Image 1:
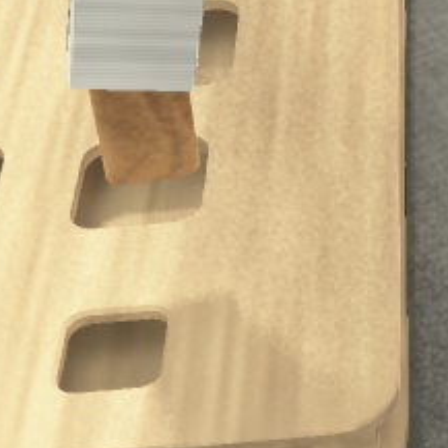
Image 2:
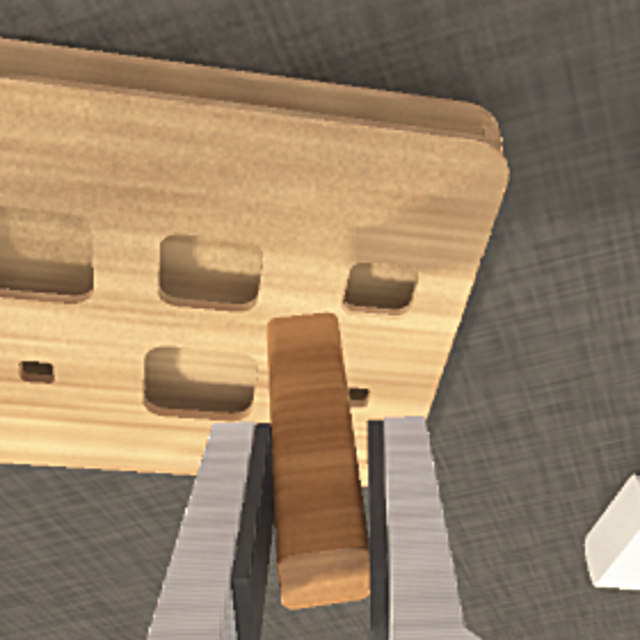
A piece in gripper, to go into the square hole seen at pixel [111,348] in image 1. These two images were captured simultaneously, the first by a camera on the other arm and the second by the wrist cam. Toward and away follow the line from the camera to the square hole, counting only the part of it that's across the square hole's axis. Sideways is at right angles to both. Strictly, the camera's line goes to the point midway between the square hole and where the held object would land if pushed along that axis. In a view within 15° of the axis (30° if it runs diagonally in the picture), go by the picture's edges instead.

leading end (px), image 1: [150, 149]
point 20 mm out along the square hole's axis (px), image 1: [80, 249]
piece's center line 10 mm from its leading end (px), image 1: [141, 99]
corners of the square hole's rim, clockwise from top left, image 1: [67, 314], [168, 306], [157, 383], [51, 392]
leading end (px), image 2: [303, 340]
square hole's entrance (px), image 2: [381, 291]
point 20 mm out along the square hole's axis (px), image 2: [384, 365]
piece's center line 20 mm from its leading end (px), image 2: [311, 424]
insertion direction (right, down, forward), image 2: [-0.05, -0.63, 0.78]
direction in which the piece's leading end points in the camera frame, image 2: [-0.15, -0.57, 0.81]
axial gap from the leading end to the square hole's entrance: 22.7 mm
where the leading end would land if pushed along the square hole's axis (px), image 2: [307, 255]
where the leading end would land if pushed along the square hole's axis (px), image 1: [180, 260]

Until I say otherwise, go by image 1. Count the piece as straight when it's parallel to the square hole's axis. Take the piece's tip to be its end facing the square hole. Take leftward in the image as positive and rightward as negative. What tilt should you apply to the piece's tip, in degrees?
-3°

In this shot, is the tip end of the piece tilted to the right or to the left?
It's tilted to the left.

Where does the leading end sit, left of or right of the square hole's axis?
right

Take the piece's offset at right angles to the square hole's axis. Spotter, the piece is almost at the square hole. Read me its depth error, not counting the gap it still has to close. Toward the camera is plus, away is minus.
-13.5 mm

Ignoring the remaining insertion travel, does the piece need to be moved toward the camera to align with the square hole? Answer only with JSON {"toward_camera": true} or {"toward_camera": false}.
{"toward_camera": true}

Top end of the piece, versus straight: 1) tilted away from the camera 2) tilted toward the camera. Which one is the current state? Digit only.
2

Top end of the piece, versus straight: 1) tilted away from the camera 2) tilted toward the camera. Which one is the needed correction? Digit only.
1

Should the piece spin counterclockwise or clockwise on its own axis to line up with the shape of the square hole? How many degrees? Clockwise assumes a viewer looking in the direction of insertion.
11° clockwise

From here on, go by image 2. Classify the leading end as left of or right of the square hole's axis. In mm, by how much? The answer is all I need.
15.3 mm left
